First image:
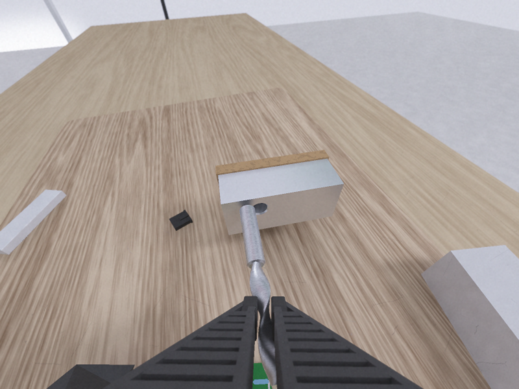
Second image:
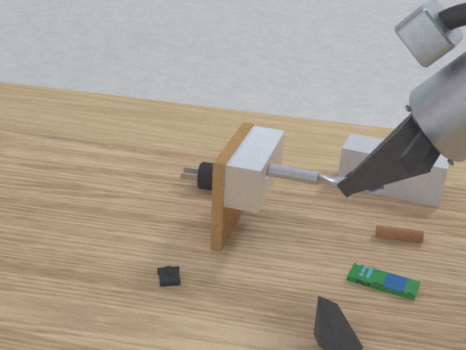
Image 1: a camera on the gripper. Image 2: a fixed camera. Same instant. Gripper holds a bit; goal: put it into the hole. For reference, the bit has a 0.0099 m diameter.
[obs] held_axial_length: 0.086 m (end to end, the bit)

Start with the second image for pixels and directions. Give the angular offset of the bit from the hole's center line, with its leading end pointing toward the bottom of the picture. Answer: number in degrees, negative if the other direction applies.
-0.7
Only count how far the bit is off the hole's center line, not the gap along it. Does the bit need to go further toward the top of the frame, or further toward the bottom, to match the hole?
Further toward the bottom
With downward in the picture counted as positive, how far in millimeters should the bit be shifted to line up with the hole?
+1.2 mm
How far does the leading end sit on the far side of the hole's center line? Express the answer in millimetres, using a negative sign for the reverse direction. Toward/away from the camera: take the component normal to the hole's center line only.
-10.5
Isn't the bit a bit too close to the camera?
Yes
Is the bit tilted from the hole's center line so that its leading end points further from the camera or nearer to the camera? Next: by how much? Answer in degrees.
1.2 degrees further
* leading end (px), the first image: (247, 208)
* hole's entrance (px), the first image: (259, 209)
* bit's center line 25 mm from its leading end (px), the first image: (252, 242)
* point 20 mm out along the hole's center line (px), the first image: (266, 233)
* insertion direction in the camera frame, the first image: [-0.19, -0.72, 0.67]
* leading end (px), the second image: (269, 169)
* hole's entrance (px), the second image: (267, 171)
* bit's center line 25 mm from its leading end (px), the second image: (301, 175)
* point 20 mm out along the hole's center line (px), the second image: (292, 175)
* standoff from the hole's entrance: 2.7 mm
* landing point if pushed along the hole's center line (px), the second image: (265, 169)
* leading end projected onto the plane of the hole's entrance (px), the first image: (246, 205)
